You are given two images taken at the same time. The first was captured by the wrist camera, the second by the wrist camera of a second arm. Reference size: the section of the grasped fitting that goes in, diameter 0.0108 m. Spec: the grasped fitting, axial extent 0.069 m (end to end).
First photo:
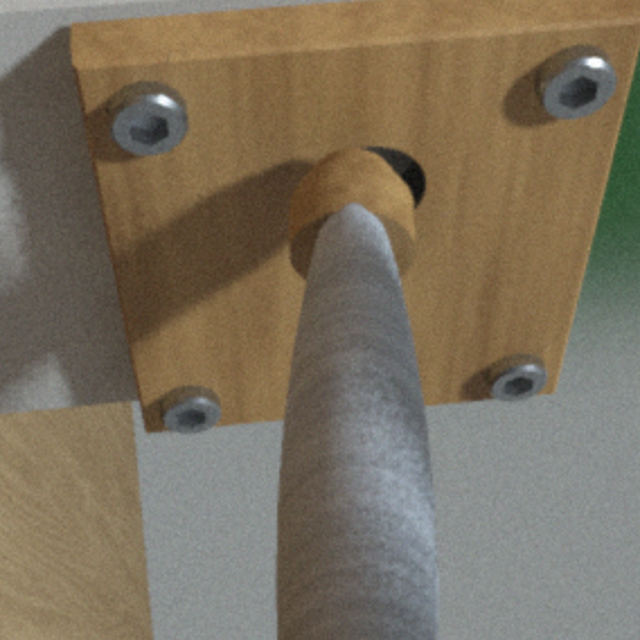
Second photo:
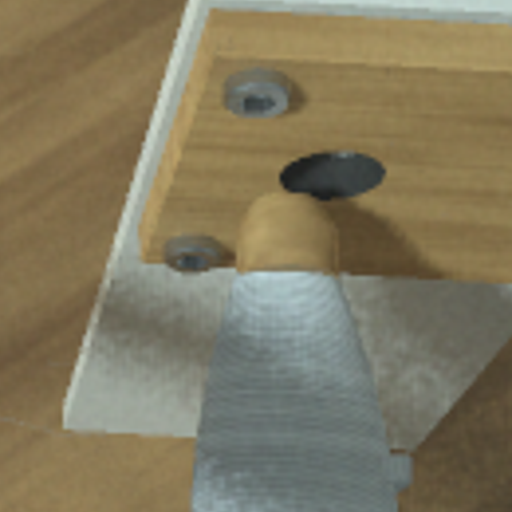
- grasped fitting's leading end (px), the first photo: (351, 177)
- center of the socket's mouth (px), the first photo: (366, 191)
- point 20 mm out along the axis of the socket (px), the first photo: (398, 362)
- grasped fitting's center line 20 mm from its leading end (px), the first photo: (353, 359)
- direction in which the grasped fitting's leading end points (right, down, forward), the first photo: [0.00, -0.86, 0.51]
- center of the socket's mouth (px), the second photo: (332, 176)
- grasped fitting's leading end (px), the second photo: (285, 204)
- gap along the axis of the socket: 2.8 mm
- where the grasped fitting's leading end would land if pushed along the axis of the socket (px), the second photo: (284, 181)
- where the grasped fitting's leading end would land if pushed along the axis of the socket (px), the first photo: (347, 155)
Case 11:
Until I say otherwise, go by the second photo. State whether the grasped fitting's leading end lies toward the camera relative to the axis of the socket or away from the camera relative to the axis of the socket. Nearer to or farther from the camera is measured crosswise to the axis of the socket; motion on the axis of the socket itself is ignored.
away
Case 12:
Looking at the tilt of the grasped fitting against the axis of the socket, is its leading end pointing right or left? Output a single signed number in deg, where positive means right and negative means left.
1
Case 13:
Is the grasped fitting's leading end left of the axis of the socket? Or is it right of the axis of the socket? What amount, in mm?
5.1 mm left
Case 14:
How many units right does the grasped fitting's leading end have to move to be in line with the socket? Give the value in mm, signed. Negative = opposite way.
5.1
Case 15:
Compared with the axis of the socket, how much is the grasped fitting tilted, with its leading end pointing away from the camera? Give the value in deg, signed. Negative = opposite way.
-7
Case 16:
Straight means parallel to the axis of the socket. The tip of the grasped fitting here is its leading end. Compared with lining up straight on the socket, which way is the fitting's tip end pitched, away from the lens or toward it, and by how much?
Toward the lens, 7°
